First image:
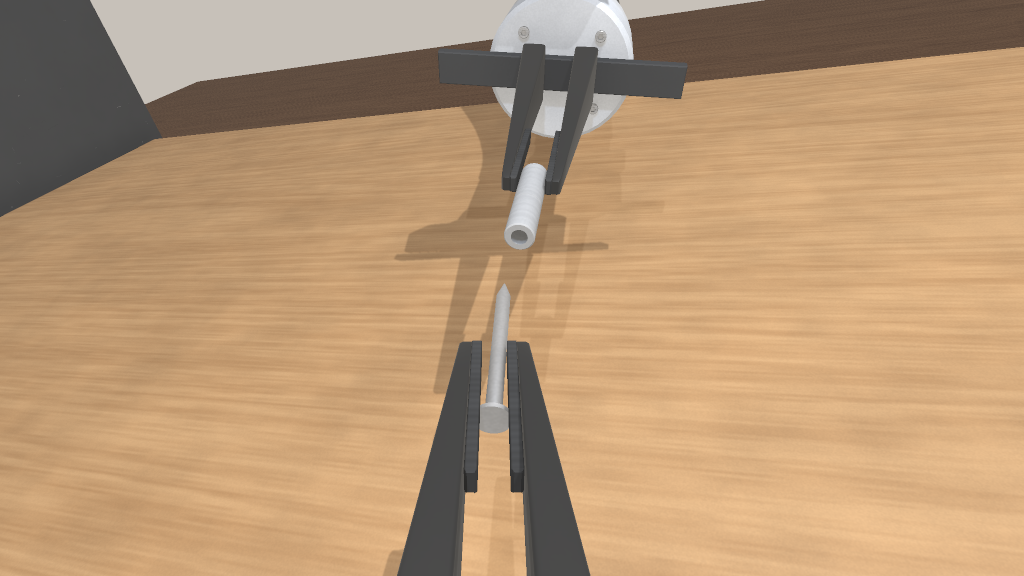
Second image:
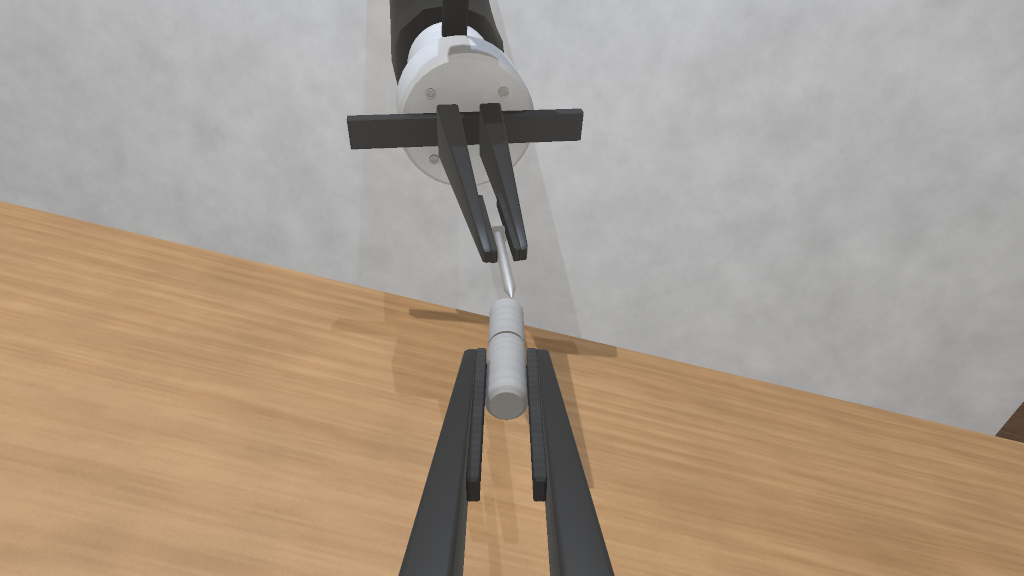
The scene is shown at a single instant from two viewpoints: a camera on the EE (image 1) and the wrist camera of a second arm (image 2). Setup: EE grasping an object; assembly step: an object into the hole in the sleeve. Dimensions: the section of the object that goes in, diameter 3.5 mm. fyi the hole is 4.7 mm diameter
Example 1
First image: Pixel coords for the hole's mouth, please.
(519,237)
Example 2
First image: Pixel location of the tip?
(504,284)
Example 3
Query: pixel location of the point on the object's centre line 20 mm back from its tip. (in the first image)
(500,335)
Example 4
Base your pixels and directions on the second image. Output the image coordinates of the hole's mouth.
(506,312)
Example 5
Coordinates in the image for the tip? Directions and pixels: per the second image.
(511,297)
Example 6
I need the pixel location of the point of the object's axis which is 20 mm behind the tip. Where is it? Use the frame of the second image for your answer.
(504,266)
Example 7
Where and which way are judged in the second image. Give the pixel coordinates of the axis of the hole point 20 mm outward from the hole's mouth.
(506,278)
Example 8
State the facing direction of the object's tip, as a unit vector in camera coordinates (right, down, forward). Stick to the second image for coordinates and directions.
[0.10, 0.48, -0.87]
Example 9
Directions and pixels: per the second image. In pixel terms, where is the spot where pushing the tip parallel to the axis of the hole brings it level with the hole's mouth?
(512,326)
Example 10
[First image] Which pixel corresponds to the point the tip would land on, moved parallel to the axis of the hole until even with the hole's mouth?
(513,249)
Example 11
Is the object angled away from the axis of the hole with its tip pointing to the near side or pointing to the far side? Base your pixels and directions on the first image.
far side
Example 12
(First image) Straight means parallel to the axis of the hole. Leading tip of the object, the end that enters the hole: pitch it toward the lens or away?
Toward the lens
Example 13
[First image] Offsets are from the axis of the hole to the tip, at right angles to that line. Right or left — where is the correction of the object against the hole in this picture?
Right
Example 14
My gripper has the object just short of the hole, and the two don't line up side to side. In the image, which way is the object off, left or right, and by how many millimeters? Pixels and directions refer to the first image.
Left, 0.7 mm
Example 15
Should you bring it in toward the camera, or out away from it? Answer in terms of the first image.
In toward the camera
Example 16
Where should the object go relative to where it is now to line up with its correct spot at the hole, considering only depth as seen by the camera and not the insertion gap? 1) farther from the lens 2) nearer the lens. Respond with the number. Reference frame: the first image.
2
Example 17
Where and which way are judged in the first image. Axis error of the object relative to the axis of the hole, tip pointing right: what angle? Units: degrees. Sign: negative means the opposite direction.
-5
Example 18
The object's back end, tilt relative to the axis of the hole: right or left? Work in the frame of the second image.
left
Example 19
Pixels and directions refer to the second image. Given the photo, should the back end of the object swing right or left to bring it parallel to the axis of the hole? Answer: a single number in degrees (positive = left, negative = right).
-6
